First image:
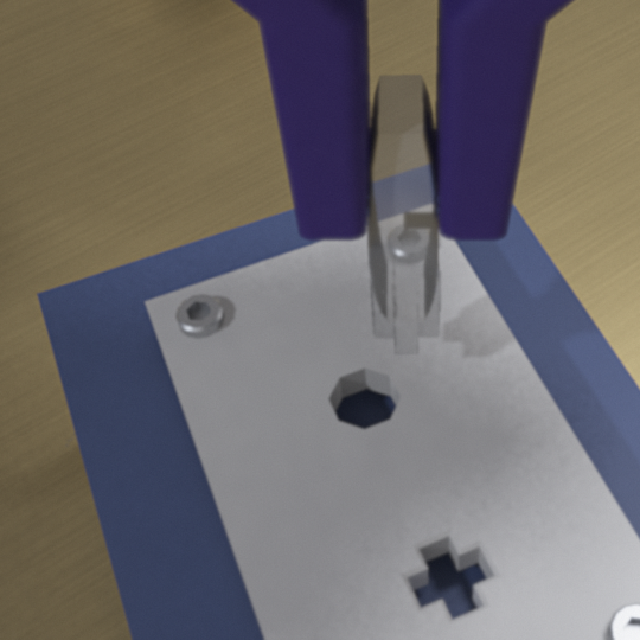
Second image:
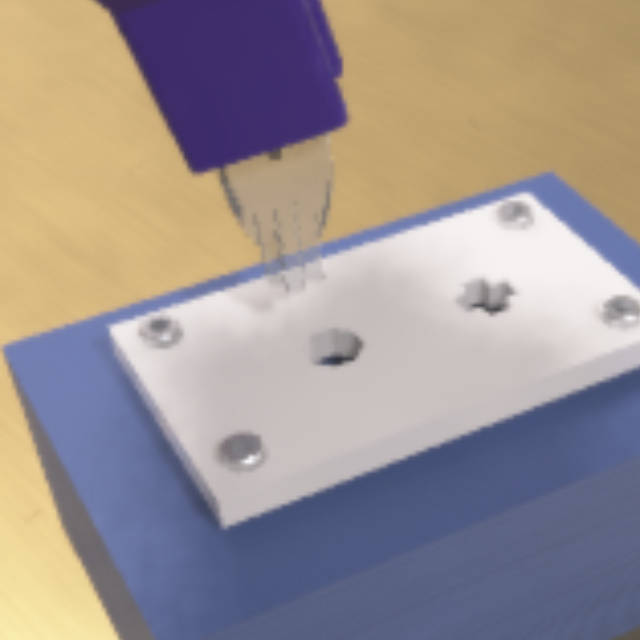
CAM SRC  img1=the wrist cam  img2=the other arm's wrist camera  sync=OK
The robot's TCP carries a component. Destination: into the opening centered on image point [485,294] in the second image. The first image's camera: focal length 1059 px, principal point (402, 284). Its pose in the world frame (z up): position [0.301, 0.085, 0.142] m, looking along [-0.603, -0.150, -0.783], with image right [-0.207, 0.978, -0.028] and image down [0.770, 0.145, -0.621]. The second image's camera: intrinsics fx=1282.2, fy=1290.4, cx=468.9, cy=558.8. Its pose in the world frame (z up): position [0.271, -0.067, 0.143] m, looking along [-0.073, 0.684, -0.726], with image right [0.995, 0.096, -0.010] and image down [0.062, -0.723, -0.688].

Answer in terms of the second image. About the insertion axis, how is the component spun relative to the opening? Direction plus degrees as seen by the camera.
CW 23.4°
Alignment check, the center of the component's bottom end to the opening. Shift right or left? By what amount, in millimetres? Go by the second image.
24.8 mm right
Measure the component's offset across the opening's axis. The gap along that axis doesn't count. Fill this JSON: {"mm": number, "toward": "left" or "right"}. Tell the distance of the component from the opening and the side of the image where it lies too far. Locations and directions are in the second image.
{"mm": 24.8, "toward": "left"}
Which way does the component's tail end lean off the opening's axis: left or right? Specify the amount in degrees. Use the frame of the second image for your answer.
2.2 deg left
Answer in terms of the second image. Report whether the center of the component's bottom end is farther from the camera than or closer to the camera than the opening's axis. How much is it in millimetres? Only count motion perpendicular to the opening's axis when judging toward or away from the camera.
5.0 mm closer
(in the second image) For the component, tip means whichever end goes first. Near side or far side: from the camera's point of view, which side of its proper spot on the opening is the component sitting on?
Near side
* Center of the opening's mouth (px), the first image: (450, 575)
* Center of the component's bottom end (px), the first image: (406, 329)
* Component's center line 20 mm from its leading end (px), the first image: (403, 198)
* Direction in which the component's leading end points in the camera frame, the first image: [0.02, 0.65, 0.76]
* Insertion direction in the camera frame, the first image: [0.03, 0.62, 0.78]
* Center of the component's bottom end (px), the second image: (295, 277)
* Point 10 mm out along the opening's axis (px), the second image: (485, 229)
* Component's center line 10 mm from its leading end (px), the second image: (283, 207)
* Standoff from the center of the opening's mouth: 7.6 mm
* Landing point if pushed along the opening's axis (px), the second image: (301, 326)
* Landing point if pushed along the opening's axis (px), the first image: (408, 368)
